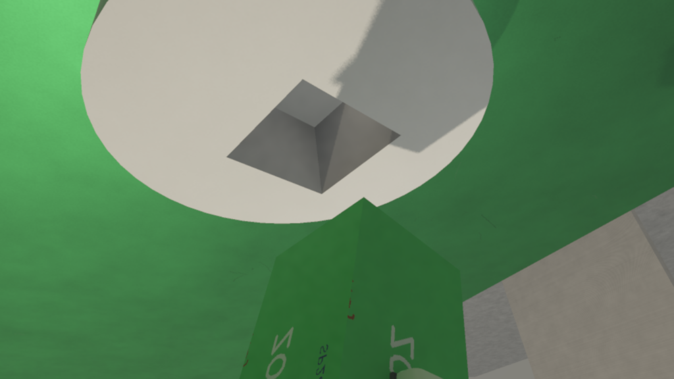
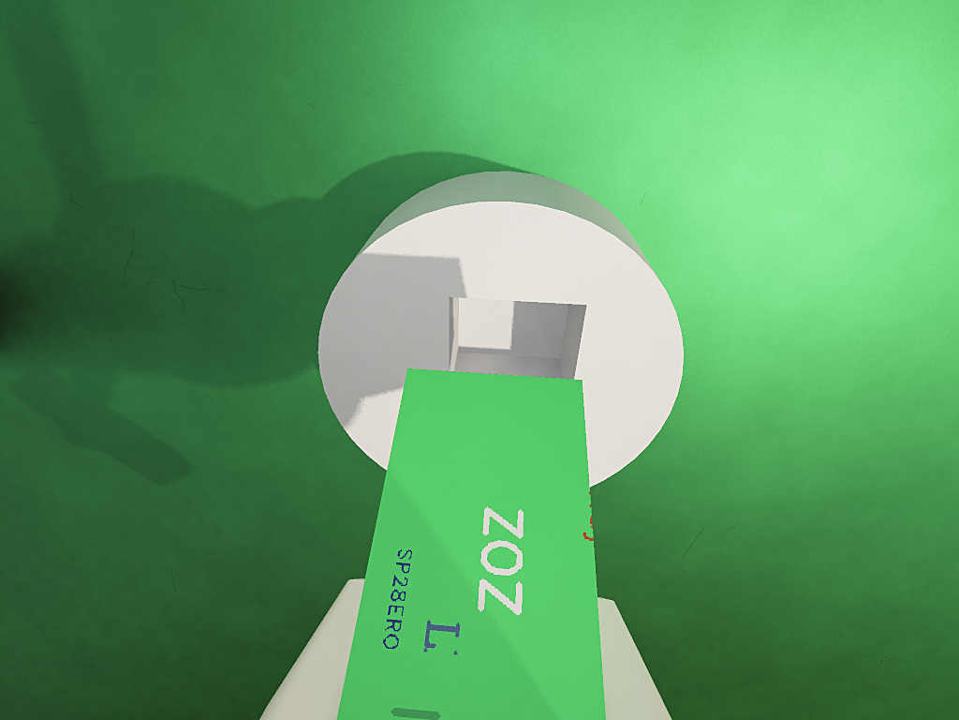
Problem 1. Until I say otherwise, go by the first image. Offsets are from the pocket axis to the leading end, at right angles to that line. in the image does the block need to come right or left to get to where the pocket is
left
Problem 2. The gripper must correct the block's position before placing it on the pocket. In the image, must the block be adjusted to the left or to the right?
To the left
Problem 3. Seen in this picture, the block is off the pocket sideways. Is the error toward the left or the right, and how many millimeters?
Toward the right, 12 mm
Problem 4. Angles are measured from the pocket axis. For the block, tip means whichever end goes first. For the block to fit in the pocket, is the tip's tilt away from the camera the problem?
Yes
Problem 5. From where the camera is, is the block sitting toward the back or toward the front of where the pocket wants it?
back
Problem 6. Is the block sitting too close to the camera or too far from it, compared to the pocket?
Too far
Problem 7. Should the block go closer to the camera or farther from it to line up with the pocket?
Closer
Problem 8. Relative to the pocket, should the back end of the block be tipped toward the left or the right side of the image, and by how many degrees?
Toward the right side, 13.0 degrees
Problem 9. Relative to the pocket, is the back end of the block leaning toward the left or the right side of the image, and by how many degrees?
Toward the left side, 13.0 degrees
